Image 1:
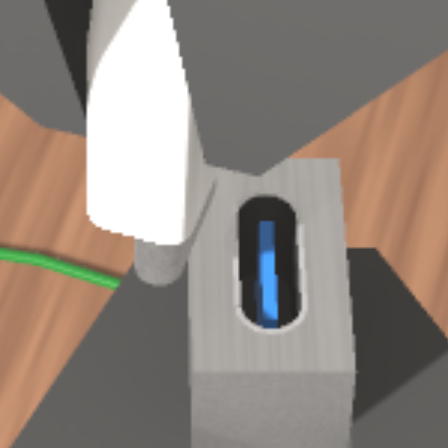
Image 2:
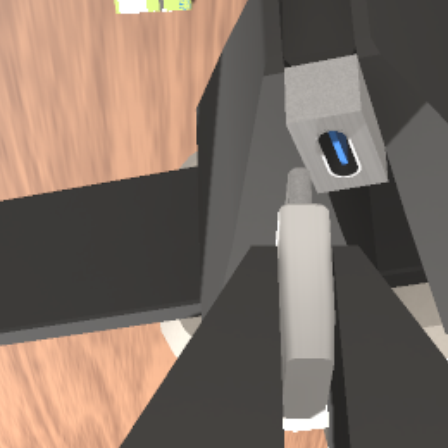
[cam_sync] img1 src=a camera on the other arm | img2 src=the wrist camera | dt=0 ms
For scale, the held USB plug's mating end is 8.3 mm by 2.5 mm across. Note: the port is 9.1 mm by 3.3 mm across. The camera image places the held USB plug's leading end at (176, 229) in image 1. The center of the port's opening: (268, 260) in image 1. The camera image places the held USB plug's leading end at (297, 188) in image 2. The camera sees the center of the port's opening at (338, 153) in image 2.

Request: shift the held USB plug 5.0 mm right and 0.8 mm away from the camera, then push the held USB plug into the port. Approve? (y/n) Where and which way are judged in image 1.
No. Tilt the held USB plug's rear end 2 degrees towards the camera, pivoting on its tip. Twist it 19 degrees counterclockwise, as seen from its rear end. Then make that move, and slide it straight in.
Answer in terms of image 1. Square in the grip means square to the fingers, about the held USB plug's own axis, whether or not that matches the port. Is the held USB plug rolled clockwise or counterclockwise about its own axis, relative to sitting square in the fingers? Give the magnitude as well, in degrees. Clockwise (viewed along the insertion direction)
2 degrees clockwise
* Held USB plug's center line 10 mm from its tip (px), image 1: (180, 98)
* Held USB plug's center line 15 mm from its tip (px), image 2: (302, 303)
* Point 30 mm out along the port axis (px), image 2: (354, 401)
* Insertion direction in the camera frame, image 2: [0.01, -0.76, 0.65]
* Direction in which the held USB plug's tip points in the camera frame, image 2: [0.00, -0.74, 0.67]
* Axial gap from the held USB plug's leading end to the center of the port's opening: 3.4 mm
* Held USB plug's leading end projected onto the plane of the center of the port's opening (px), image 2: (296, 163)
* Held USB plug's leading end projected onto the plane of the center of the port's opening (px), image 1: (175, 268)
